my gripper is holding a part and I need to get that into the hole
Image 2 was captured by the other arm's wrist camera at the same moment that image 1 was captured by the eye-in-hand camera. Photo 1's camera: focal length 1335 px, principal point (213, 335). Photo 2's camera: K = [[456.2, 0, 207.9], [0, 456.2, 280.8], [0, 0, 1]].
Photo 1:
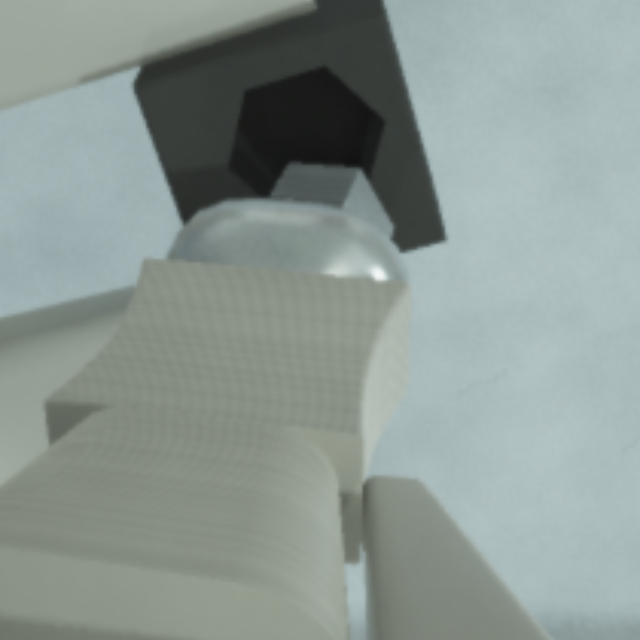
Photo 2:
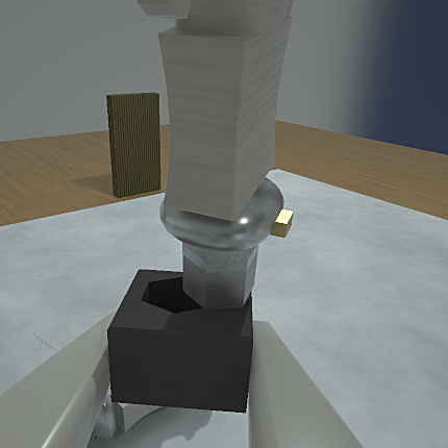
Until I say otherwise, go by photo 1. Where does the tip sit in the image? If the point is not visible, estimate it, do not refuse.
(325, 219)
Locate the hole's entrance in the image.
(305, 144)
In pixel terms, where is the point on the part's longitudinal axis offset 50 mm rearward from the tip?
(231, 418)
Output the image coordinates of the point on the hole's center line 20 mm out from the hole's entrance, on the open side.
(304, 197)
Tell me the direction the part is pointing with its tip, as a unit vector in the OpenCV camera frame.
[0.26, -0.48, 0.83]
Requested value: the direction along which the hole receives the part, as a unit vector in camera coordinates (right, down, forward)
[0.07, -0.44, 0.89]
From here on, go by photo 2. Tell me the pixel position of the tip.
(218, 289)
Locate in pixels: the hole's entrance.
(180, 293)
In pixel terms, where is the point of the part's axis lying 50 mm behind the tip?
(229, 89)
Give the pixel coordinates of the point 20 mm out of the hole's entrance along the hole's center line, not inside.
(181, 221)
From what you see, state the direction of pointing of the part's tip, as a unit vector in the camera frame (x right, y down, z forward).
[-0.03, 0.79, 0.61]
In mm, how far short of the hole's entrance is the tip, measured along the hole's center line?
1.9 mm
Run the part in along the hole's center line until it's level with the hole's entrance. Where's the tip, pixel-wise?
(218, 296)
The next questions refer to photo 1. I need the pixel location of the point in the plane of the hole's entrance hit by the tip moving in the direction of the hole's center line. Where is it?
(325, 214)
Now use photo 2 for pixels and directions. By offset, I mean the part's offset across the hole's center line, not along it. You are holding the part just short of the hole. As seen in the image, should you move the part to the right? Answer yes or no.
No
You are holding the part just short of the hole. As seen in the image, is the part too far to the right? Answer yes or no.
Yes
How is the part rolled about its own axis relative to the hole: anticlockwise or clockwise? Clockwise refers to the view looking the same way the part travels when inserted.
clockwise
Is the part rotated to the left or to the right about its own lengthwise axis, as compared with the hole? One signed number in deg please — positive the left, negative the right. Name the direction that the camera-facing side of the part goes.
17
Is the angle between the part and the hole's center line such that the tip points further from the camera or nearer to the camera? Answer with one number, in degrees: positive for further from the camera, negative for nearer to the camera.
12
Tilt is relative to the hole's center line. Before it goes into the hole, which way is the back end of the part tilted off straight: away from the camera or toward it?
The back end is tilted 12° toward the camera.
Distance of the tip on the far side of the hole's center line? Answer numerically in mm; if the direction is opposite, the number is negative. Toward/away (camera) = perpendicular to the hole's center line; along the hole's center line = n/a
-1.0
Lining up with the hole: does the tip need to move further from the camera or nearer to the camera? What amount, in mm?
further, 1.0 mm
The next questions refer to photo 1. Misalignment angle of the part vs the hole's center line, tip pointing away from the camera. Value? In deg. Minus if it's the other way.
-3
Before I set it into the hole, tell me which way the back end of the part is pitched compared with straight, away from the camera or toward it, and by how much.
Away from the camera by 3°
